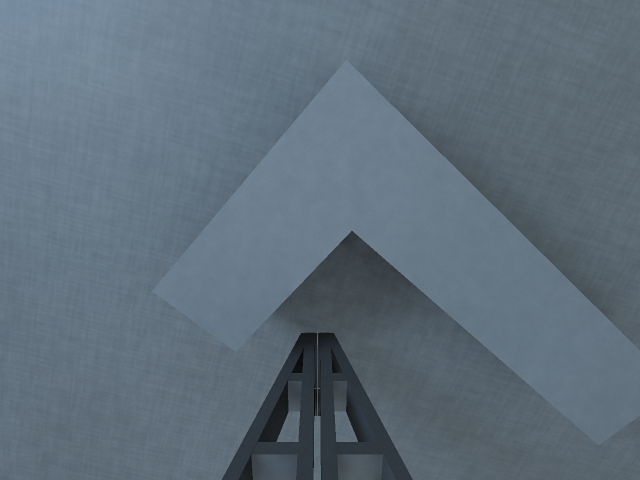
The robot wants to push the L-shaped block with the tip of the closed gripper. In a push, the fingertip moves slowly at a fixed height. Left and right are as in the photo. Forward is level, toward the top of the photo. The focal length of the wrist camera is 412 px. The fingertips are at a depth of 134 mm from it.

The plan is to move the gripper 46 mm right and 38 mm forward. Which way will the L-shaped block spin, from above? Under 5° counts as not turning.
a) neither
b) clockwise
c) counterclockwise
c

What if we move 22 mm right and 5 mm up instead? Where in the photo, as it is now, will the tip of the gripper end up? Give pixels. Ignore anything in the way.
[386, 353]

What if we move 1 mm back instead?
[317, 347]
